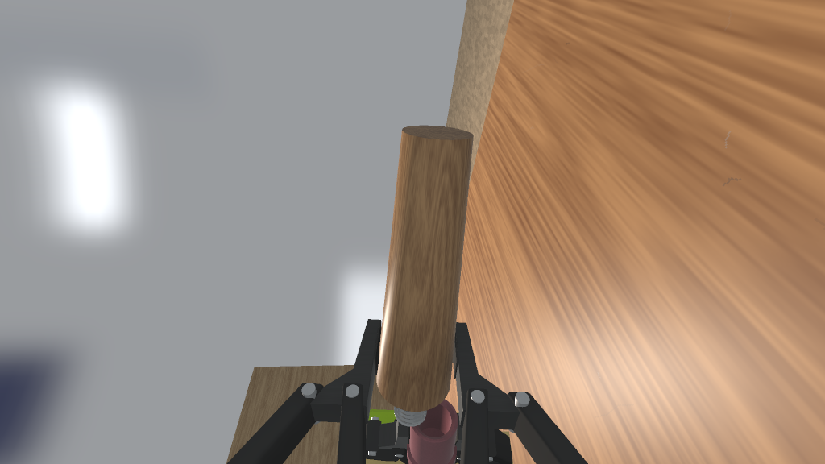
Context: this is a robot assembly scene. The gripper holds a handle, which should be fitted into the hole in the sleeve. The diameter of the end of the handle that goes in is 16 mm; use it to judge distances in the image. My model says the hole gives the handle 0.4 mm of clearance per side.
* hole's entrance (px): (434, 417)
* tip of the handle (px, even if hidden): (410, 411)
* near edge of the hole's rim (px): (433, 435)
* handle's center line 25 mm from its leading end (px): (413, 375)
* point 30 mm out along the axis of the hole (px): (437, 377)
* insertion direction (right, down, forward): [-0.02, 0.86, 0.51]
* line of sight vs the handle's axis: 35 degrees
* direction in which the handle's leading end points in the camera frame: [-0.07, 0.89, 0.45]
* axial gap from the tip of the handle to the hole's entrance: 0.0027 m
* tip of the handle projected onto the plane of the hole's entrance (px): (410, 415)
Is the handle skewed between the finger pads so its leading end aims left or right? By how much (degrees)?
3 degrees left
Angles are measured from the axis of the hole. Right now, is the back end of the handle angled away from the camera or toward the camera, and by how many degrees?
Away from the camera, 4 degrees
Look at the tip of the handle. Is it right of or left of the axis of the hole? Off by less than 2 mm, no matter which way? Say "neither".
left
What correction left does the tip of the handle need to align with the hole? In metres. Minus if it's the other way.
-0.0115
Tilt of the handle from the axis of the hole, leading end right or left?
left
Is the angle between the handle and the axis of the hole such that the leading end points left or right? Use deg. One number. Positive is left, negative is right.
3
